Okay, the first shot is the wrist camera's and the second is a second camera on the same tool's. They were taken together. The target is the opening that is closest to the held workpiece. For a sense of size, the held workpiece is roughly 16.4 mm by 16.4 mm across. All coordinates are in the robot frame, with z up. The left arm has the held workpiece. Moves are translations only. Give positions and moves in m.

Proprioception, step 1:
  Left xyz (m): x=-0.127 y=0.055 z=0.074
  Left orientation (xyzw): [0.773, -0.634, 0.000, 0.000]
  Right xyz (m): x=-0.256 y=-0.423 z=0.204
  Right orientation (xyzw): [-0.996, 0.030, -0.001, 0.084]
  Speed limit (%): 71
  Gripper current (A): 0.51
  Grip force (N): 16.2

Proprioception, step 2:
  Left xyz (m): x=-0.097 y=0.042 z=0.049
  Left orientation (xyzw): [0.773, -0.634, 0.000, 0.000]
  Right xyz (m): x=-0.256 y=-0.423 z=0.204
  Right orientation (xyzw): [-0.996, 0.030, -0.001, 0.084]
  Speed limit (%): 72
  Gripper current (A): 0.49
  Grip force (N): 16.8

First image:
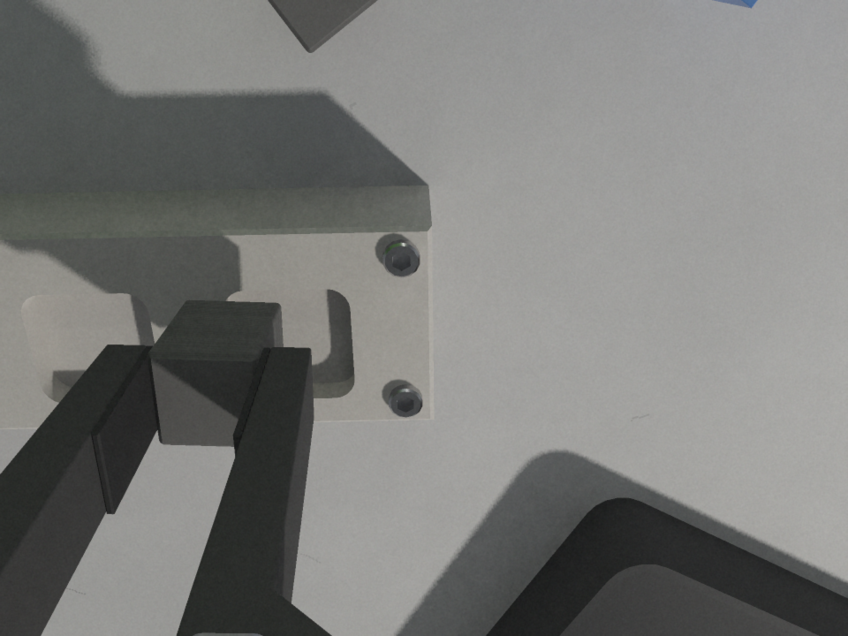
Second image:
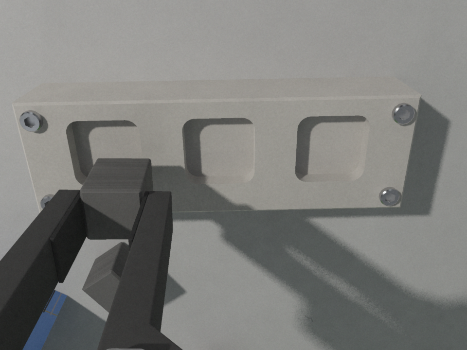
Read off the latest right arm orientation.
[-0.996, 0.030, -0.001, 0.084]

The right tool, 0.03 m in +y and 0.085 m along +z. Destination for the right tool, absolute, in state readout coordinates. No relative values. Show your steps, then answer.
Now at x=-0.256 y=-0.423 z=0.204
Move by x=0.000 y=0.030 z=0.085
x: -0.256 + 0.000 = -0.256
y: -0.423 + 0.030 = -0.393
z: 0.204 + 0.085 = 0.289
Answer: x=-0.256 y=-0.393 z=0.289
